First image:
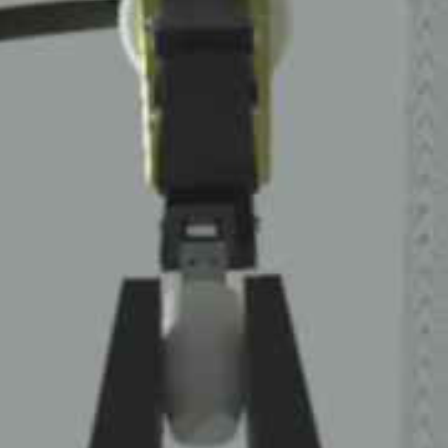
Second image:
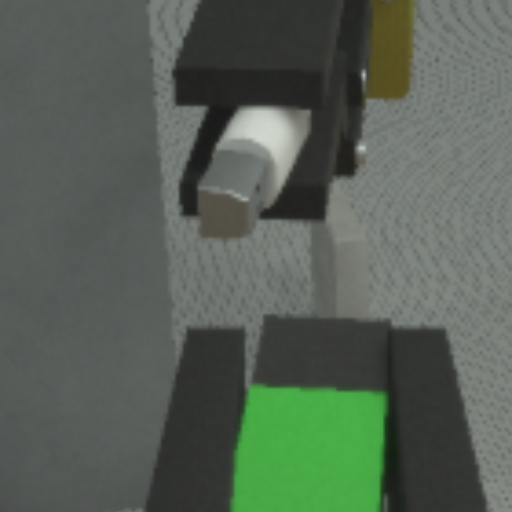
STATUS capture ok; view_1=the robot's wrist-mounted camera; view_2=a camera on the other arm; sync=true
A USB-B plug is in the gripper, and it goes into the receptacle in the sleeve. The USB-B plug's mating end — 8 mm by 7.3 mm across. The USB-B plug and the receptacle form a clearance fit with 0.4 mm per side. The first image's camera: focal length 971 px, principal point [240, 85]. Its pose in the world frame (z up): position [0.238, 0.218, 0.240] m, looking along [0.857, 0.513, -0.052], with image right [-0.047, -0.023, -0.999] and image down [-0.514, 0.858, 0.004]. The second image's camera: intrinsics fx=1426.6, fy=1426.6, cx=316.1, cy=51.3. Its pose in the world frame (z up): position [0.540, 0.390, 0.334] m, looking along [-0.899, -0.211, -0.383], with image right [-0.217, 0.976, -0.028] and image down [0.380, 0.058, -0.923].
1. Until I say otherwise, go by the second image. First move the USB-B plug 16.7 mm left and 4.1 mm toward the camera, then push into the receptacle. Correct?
Not yet. That move goes the wrong way. Tilt the USB-B plug's back end 7.0° left, pivoting on its tip. Shift the USB-B plug 16.7 mm right and 4.1 mm toward the camera. Then slide it straight in.
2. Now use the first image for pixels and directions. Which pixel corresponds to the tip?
[203, 256]
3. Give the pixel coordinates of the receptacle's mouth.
[201, 233]
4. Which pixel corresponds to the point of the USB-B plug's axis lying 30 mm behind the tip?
[203, 383]
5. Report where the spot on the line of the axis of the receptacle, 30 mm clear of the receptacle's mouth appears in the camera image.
[201, 315]
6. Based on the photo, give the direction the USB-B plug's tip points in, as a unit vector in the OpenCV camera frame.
[-0.03, -0.50, 0.86]
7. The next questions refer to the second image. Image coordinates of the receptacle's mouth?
[327, 372]
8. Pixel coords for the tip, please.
[223, 215]
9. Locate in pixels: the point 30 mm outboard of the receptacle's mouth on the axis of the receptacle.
[344, 237]
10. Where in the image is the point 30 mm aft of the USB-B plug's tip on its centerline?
[273, 121]
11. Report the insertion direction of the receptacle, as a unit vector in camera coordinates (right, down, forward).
[-0.08, 0.40, -0.91]
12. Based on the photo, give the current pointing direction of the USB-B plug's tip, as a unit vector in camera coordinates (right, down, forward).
[-0.21, 0.39, -0.90]
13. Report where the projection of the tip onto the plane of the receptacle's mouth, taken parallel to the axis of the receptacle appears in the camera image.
[178, 371]
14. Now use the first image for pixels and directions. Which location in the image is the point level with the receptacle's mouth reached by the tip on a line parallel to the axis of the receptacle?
[203, 164]
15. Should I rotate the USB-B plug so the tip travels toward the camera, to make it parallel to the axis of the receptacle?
no
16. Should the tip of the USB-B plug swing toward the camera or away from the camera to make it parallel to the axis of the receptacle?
away
